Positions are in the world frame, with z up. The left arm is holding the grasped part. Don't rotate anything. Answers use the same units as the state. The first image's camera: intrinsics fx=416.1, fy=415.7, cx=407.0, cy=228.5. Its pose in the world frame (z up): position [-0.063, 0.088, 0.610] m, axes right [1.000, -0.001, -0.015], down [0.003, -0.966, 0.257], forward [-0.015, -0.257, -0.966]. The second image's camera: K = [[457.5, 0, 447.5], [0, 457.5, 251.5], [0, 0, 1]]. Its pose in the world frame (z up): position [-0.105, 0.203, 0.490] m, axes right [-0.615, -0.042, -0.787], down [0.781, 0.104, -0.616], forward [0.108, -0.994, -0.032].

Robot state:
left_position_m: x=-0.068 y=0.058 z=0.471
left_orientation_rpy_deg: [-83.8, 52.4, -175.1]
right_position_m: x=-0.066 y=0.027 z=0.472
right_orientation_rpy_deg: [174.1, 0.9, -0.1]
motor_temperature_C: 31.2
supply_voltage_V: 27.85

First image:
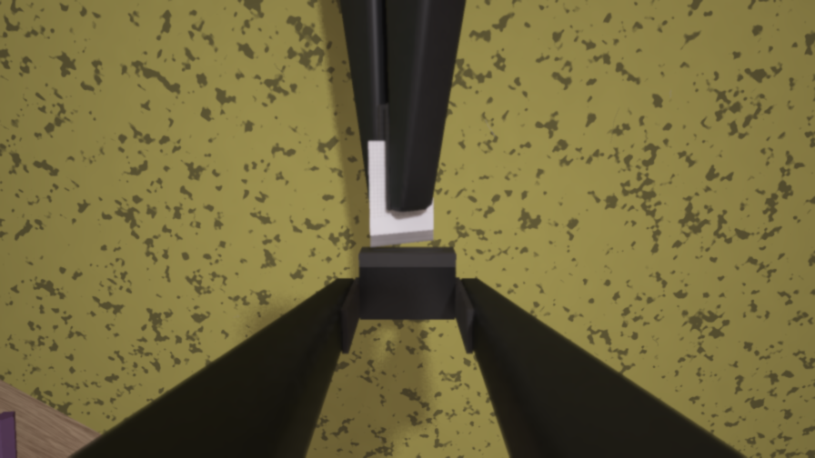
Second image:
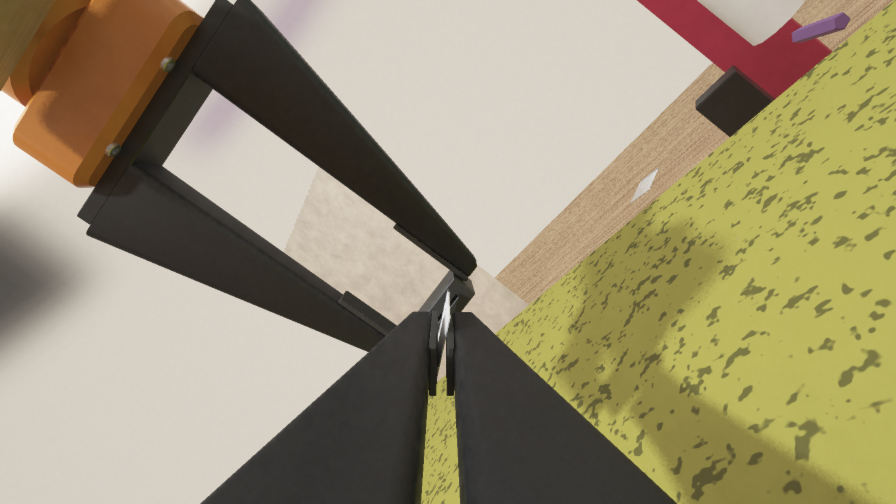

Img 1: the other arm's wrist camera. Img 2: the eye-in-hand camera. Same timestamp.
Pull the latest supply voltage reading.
27.85 V
